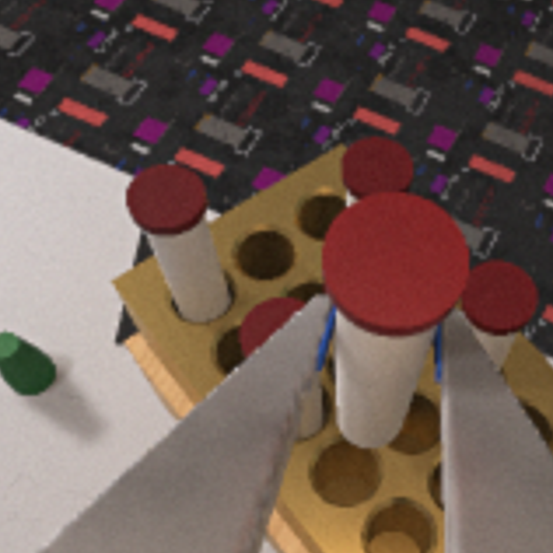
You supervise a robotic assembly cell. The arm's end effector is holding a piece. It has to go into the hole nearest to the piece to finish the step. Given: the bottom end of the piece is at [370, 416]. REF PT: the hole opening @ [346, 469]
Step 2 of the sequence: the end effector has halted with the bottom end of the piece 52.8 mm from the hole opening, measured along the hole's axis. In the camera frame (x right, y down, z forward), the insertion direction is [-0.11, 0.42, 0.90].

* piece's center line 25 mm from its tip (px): [373, 396]
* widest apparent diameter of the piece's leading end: 60 px
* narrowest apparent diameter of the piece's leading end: 58 px
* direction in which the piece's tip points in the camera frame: [-0.13, 0.31, 0.94]
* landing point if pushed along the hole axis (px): [367, 462]
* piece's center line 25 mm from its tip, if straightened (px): [372, 387]

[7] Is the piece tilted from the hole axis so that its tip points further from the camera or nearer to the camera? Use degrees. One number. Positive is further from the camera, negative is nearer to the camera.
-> 6

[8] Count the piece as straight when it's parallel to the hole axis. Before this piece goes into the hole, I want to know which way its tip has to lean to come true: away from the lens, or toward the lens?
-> Toward the lens

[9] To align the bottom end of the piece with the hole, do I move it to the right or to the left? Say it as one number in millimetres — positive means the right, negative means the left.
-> -8

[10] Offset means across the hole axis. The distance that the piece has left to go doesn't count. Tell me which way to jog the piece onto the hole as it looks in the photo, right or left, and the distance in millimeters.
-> Left, 8 millimeters

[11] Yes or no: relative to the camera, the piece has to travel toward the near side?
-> Yes
